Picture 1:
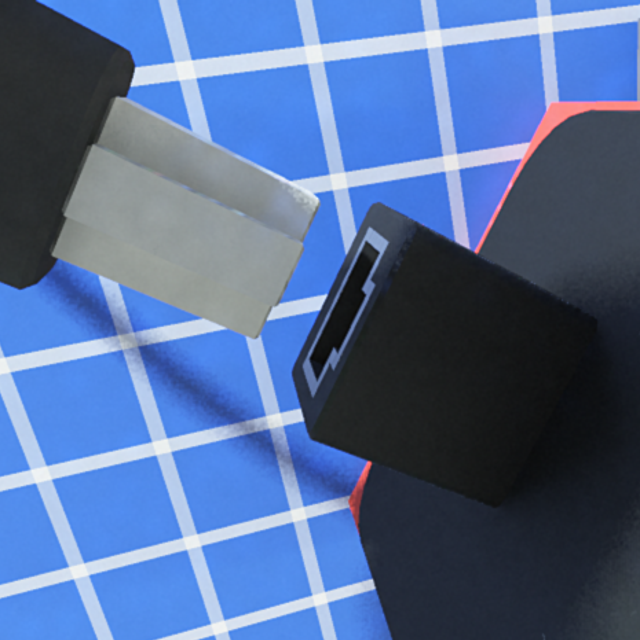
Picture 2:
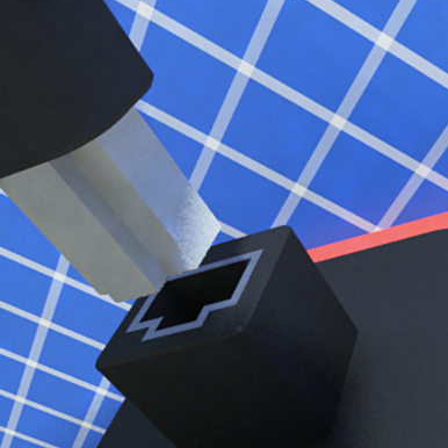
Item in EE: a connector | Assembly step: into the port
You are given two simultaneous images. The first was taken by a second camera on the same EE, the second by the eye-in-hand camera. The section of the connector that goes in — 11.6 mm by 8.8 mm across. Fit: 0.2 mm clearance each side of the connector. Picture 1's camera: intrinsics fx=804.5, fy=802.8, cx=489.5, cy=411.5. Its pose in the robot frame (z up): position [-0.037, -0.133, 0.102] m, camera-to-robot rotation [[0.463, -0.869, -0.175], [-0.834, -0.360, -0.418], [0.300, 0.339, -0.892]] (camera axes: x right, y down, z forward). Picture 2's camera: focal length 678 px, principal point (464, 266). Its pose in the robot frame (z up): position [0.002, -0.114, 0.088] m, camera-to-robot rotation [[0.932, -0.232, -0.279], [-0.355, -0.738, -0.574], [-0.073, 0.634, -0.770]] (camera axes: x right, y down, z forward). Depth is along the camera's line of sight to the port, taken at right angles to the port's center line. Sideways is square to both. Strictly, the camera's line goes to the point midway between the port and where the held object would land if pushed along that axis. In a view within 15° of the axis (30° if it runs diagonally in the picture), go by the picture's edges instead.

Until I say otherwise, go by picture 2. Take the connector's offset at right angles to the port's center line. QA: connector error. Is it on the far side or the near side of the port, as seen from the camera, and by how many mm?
Near side, 3.5 mm
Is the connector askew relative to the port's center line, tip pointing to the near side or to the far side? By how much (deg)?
0 degrees
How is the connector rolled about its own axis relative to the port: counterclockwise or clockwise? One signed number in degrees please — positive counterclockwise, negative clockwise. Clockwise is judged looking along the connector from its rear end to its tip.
0
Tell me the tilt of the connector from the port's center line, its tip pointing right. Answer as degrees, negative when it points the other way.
0
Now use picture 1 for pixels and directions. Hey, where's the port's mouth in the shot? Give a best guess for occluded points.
(342, 309)
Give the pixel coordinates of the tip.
(286, 264)
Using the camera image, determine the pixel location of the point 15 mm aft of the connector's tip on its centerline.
(86, 172)
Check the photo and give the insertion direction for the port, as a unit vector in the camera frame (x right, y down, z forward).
[0.83, 0.36, 0.42]
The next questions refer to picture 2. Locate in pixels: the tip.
(163, 262)
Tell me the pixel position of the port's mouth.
(196, 290)
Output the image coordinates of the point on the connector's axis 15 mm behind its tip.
(58, 134)
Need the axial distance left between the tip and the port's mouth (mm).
6.2 mm
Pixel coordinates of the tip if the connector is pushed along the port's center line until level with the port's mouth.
(199, 306)
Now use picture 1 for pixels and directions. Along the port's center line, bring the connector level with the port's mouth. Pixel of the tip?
(357, 297)
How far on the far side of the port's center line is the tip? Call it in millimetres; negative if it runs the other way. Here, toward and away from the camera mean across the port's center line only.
-3.3
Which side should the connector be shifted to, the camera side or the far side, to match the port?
The far side, 3.3 mm.
